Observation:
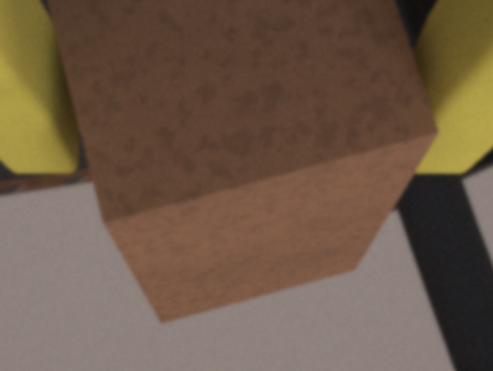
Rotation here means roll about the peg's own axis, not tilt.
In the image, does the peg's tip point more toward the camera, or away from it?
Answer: Away
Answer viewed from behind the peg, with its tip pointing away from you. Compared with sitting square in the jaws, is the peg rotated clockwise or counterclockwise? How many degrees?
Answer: 16° counterclockwise
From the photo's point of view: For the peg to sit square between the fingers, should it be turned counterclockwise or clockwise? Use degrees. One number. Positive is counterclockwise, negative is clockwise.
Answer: -16
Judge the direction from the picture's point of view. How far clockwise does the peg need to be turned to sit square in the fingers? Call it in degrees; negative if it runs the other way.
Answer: 16
